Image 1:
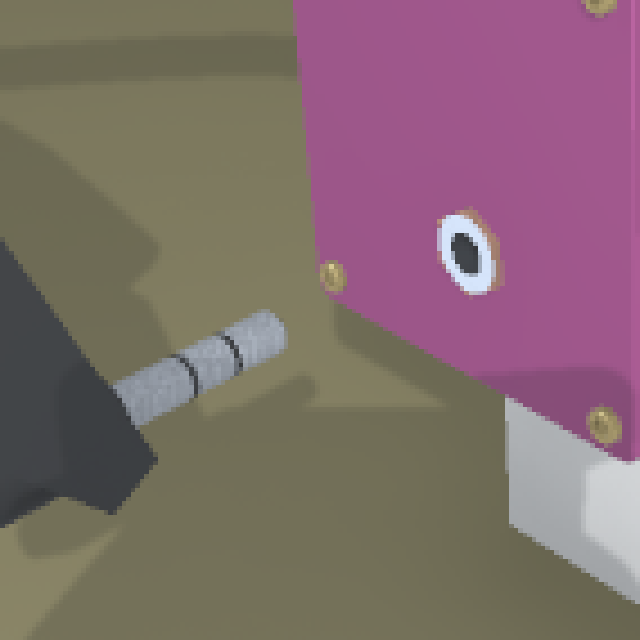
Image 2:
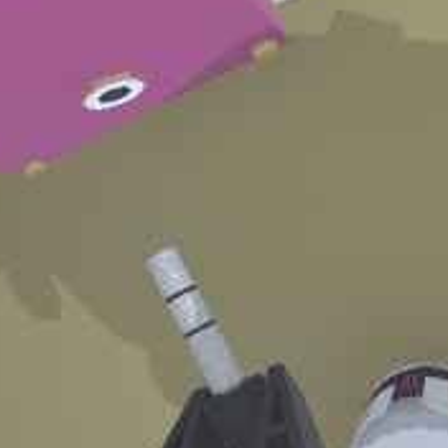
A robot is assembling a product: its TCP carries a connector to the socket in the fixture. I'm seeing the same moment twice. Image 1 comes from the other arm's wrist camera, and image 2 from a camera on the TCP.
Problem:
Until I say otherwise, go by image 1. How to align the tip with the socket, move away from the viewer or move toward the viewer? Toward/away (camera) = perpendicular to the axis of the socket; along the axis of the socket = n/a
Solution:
Toward
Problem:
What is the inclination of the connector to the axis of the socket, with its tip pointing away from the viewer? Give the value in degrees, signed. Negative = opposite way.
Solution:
6.8
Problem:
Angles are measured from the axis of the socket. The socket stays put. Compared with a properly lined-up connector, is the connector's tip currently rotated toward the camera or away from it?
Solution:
The tip is rotated 6.8° away from the camera.
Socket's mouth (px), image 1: (466, 254)
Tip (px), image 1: (275, 329)
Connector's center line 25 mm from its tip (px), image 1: (133, 401)
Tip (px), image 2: (158, 250)
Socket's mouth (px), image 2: (114, 94)
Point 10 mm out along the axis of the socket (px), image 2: (129, 139)
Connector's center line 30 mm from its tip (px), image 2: (231, 388)
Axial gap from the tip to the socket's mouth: 32.3 mm
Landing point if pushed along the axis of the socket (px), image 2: (107, 100)
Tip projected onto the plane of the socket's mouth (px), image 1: (455, 255)
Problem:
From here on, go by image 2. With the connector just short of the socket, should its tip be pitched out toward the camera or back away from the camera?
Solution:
Out toward the camera
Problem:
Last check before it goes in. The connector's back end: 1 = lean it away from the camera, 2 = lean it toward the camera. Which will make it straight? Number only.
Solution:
1
